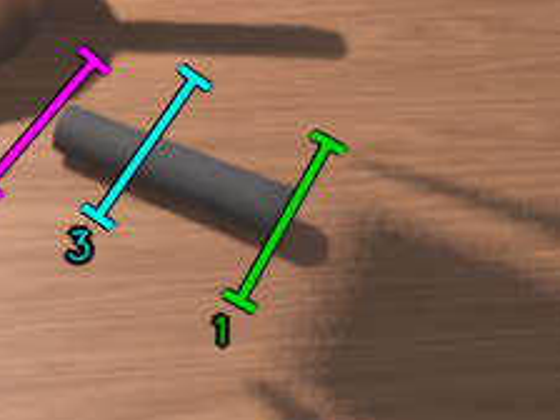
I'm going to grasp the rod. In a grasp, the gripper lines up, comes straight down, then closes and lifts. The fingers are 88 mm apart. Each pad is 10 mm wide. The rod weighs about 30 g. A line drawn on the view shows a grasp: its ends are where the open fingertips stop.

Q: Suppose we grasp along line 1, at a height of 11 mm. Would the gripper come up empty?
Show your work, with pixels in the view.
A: Open fingertips: [239, 301] and [328, 142]
Way in: clear.
The fingers overlap it by 10 mm from their tips.
Width at the pads: 20 mm
Once gripped, the pads press on it about 5° from head-on.
Weight: about 30 g
Center of mass: [169, 169], 47 mm horizontally from the middle of where it's gripped
The pads can hold that.
Answer: No.
